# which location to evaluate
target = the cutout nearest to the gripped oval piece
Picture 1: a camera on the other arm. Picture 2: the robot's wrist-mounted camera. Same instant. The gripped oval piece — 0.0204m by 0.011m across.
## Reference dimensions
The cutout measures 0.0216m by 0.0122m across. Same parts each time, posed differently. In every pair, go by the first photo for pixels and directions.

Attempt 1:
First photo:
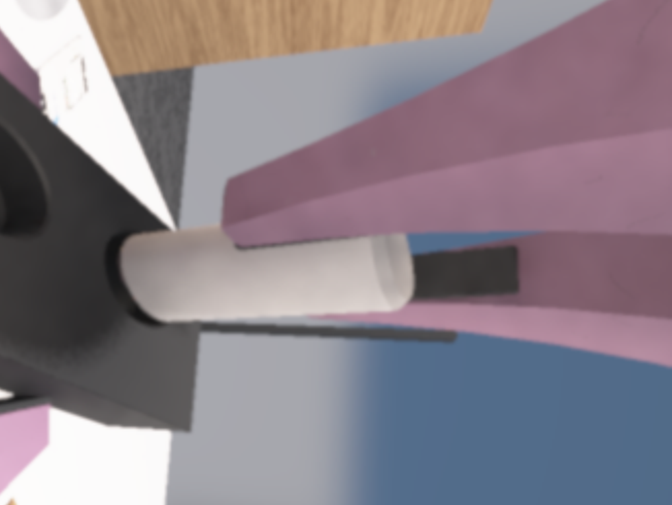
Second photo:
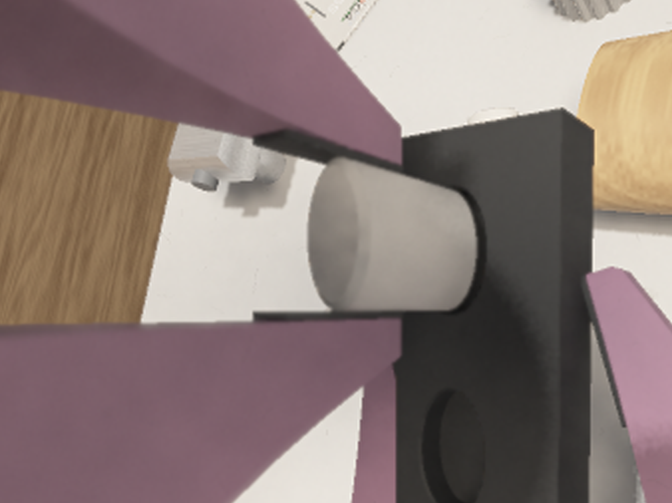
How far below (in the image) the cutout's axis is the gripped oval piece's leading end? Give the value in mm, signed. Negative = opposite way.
0.0
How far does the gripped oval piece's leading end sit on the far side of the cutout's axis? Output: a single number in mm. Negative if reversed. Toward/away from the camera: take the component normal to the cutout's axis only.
0.0
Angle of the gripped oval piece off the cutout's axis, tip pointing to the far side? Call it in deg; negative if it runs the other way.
0
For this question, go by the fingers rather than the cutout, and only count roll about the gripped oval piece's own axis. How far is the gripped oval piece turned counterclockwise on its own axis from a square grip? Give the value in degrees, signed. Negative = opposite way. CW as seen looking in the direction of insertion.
0
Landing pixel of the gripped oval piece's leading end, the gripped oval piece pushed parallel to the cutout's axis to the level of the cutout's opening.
(143, 280)

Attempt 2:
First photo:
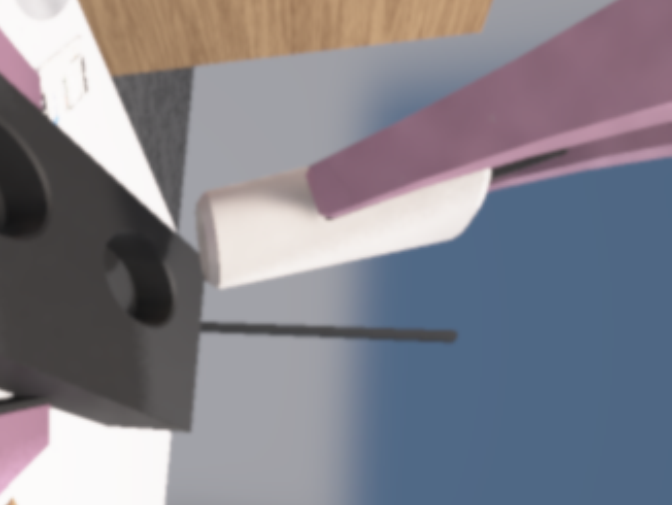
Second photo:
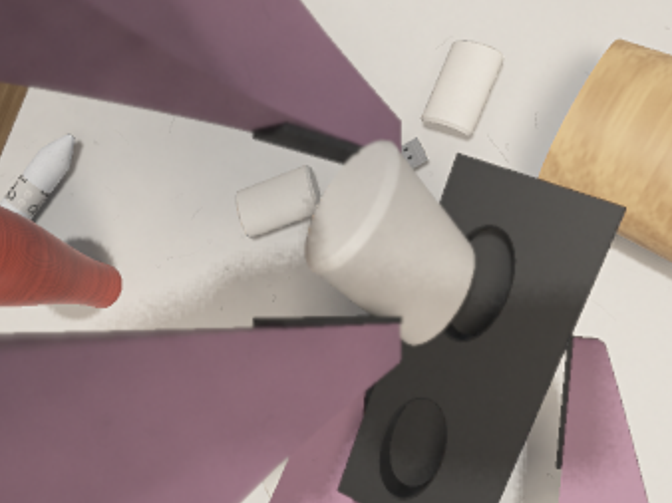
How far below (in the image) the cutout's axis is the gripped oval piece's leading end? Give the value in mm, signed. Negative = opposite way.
-4.1
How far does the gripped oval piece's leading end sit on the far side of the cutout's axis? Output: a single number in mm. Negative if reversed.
-0.7
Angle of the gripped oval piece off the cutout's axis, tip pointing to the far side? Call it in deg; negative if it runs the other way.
-27
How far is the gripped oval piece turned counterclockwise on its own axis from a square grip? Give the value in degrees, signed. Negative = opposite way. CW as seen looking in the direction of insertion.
-20
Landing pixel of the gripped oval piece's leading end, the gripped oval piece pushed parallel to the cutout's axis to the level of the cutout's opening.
(138, 252)
